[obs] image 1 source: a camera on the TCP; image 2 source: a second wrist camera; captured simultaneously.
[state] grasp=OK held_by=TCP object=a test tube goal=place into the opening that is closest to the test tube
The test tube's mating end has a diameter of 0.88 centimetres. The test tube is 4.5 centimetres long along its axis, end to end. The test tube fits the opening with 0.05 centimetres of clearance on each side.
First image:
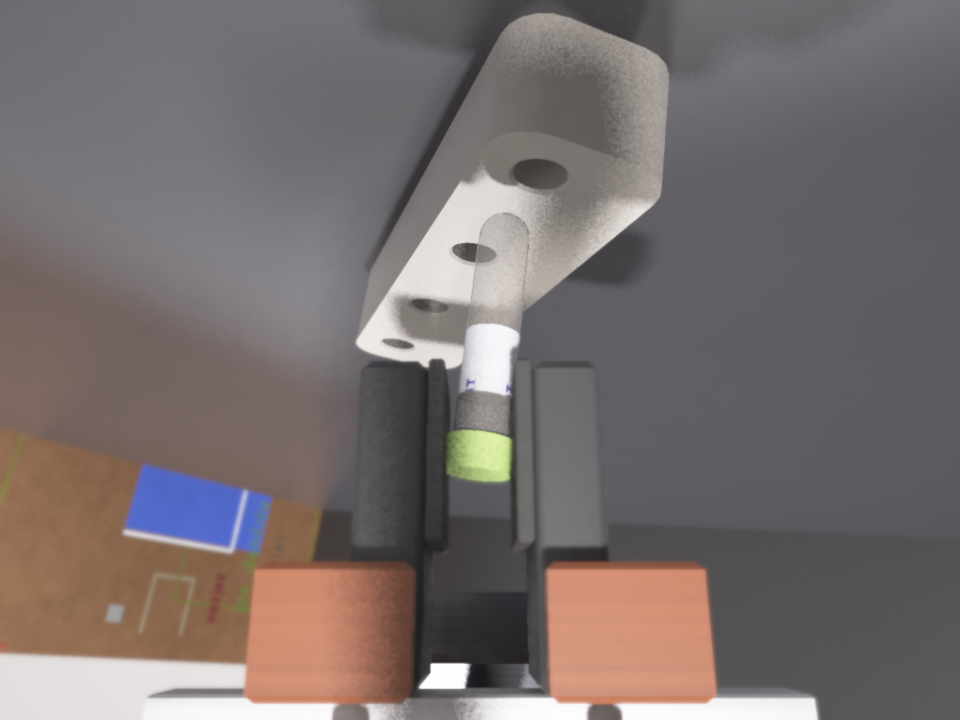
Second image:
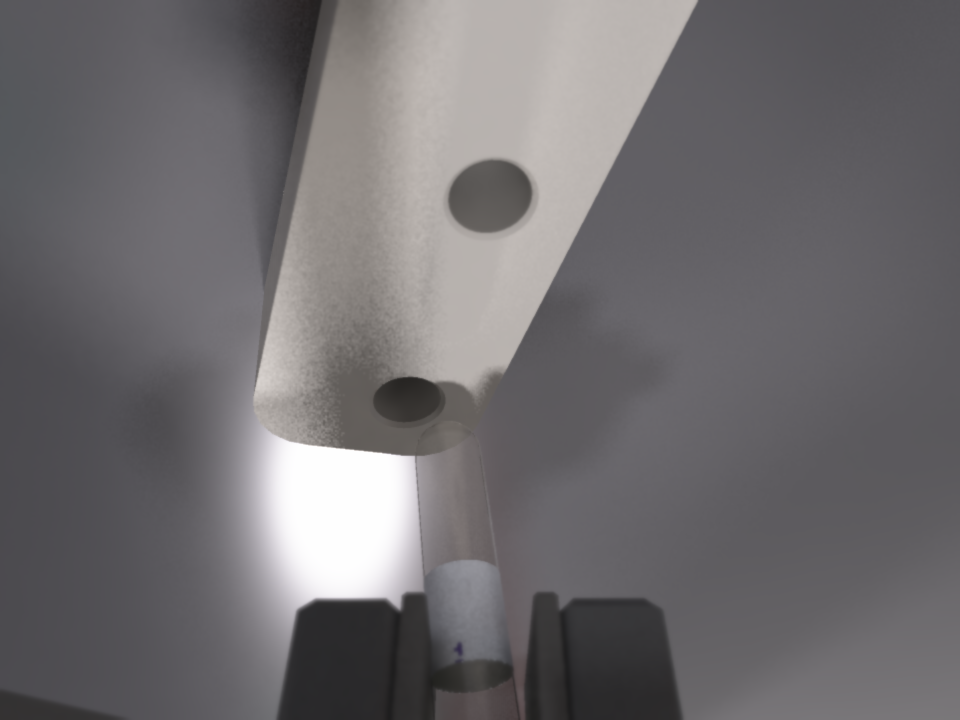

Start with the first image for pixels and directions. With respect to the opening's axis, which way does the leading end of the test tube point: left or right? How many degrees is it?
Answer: Left, 1 degree
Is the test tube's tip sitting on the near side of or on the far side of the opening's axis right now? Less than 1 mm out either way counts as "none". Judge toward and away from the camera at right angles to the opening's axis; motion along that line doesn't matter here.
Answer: Far side
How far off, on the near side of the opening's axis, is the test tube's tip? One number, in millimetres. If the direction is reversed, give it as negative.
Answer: -2.2
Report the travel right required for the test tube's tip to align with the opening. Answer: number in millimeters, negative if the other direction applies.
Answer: 4.7
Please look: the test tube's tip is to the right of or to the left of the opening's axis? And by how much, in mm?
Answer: Left, 4.7 mm
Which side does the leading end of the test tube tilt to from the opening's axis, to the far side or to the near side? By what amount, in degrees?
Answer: Far side, 1 degree
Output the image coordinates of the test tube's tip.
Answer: (507, 216)
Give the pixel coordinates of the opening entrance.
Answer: (539, 177)
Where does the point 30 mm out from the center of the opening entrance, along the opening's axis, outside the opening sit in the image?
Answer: (519, 337)
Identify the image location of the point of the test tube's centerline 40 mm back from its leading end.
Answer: (480, 439)
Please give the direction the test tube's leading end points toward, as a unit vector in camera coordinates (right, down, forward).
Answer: [0.12, -0.93, 0.34]
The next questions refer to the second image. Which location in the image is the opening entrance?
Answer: (407, 403)
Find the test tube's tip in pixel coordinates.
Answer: (445, 428)
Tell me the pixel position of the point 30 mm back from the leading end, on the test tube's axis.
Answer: (468, 645)
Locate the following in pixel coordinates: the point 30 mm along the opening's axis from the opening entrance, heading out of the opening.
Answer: (425, 596)
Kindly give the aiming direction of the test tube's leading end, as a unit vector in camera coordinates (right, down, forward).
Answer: [-0.12, -0.72, 0.69]
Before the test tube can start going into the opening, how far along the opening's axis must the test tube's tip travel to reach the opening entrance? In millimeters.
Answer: 7.2 mm
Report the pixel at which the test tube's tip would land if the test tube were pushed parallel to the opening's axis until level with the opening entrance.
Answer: (439, 389)
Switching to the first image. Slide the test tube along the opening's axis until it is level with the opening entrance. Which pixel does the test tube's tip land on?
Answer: (512, 180)
